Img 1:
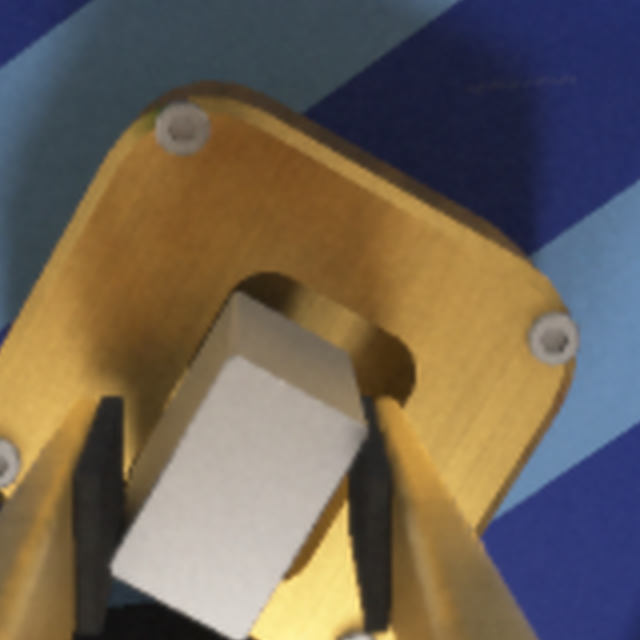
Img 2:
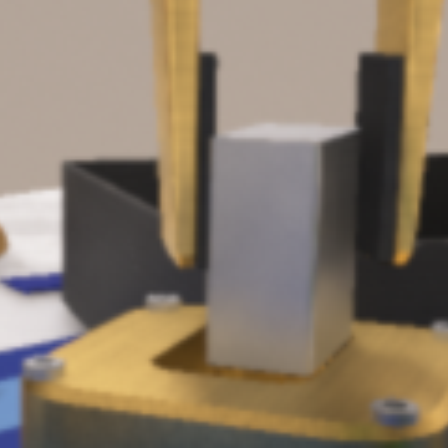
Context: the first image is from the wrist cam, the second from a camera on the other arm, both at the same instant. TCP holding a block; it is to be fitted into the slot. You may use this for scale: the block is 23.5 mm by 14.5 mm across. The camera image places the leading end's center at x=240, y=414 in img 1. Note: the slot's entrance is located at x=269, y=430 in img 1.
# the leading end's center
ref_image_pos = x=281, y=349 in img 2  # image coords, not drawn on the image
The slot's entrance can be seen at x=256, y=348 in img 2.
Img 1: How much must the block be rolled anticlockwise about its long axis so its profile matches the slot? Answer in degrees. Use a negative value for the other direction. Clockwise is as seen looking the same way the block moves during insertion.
0.0
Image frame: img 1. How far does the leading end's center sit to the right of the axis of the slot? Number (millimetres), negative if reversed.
-3.2
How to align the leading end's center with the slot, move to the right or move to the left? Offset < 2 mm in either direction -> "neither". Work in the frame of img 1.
Right
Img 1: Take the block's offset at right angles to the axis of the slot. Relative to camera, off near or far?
Near
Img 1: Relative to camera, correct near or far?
Far
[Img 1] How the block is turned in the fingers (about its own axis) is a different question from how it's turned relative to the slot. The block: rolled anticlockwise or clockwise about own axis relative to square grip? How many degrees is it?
Clockwise, 29.6°
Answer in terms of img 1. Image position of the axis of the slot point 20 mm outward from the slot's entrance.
x=271, y=487
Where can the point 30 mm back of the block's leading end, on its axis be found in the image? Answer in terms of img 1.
x=236, y=501
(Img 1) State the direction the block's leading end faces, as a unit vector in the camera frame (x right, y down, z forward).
[0.00, -0.21, 0.98]
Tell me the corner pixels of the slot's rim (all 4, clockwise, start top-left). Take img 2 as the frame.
x=138, y=367, x=217, y=316, x=360, y=331, x=304, y=387
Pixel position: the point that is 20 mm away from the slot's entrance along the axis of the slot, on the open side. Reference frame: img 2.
x=260, y=206
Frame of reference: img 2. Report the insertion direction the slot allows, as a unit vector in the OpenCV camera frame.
[-0.01, 0.98, 0.22]
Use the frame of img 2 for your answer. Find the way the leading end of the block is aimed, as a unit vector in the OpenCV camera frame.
[-0.01, 0.98, 0.22]
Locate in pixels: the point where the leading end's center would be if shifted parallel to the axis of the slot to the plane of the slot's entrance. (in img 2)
x=281, y=351
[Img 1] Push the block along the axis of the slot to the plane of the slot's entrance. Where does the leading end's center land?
x=240, y=414
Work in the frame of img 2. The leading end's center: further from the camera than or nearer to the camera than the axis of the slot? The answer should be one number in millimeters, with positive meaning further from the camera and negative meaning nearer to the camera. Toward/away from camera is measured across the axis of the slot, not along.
-1.1
